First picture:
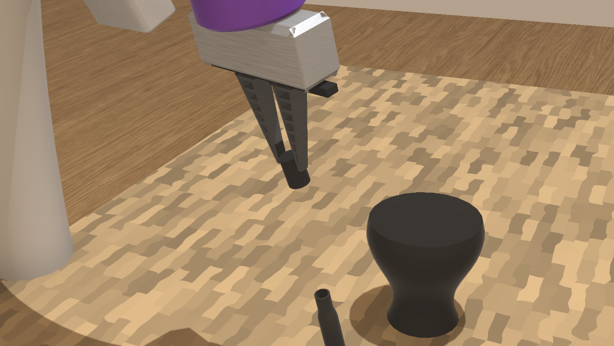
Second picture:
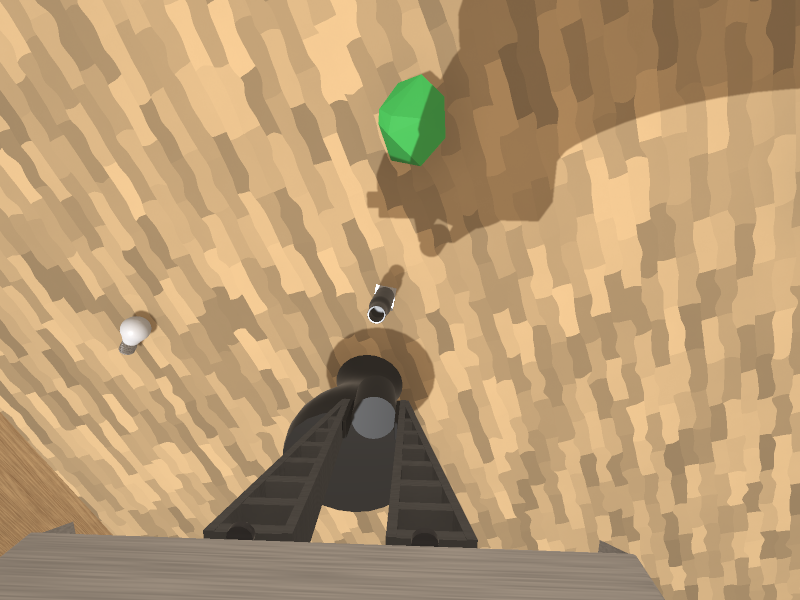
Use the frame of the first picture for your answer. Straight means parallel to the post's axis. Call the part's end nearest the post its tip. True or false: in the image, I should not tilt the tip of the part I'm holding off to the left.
False
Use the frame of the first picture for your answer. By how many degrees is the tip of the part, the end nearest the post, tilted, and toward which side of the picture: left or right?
5° to the right
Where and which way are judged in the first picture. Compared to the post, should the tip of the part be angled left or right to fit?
Left.
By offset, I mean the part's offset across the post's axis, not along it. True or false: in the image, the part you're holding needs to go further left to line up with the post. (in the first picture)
True
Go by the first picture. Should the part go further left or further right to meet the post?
left
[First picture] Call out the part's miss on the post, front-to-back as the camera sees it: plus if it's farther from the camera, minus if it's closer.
+14 mm
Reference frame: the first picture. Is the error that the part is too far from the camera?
Yes
